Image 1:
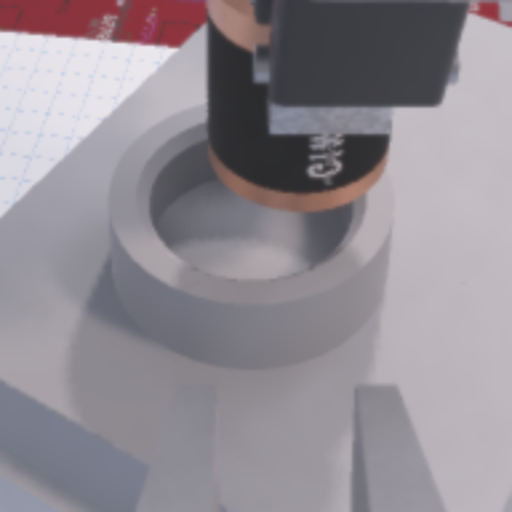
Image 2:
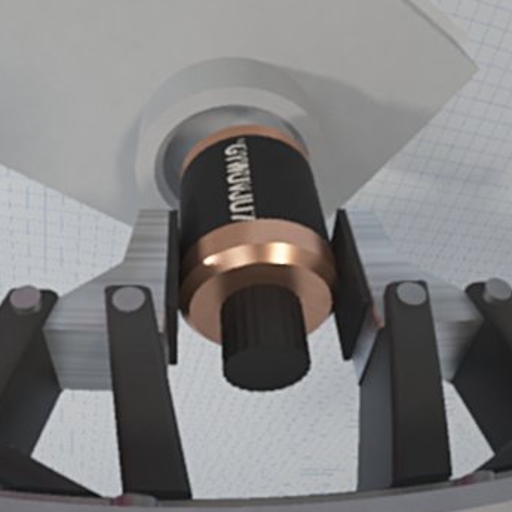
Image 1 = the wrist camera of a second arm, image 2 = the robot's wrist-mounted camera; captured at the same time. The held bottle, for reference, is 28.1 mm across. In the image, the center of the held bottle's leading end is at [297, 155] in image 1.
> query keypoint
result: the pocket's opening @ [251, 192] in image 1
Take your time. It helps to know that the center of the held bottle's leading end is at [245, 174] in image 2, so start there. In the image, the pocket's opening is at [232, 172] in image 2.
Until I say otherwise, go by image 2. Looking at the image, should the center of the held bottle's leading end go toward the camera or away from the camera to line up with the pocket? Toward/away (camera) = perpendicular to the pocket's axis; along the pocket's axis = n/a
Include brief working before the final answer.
Image 2: leading end at [245, 174], pocket at [232, 172]
Image 1: leading end at [297, 155], pocket at [251, 192]
Let g be the gap along the axis, d the offset away from image 2's camera, and s the offset to the right in image 2
s ≈ 2.9 mm
In image 2 it looks 0.6 mm out along the axis: 0.61 g + 0.79 d - 0.01 s = 0.6
In image 1 it looks 5.8 mm out along the axis: 0.71 g - 0.13 d - 0.69 s = 5.8
Solving: g = 9.8 mm, d = -6.7 mm
Final answer: away
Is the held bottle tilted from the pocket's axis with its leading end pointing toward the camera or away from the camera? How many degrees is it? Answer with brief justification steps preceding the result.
If it were straight, the held bottle would be seen about 38° from end-on
It's seen about 38° from end-on
Its rear end leans 38 - 38 = 0°
Final answer: 0 deg
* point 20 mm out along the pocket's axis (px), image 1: [253, 97]
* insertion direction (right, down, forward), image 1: [-0.02, 0.83, 0.56]
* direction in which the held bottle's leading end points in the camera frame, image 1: [-0.02, 0.83, 0.56]
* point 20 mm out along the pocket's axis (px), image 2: [237, 230]
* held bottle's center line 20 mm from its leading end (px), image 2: [253, 238]
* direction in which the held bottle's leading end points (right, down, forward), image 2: [0.01, -0.65, 0.76]
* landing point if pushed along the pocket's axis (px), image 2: [242, 148]
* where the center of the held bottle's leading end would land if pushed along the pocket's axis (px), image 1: [295, 200]
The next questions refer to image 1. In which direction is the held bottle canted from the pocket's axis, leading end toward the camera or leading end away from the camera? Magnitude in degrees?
0 deg
